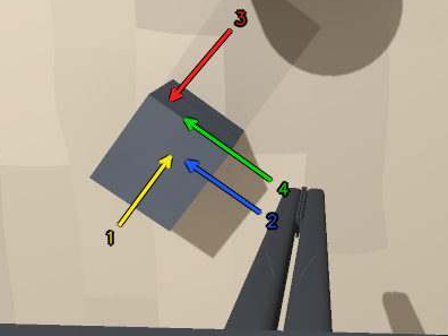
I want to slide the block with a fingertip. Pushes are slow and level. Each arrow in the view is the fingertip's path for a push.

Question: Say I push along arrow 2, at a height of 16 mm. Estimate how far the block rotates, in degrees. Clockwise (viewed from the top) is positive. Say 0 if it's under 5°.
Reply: 0
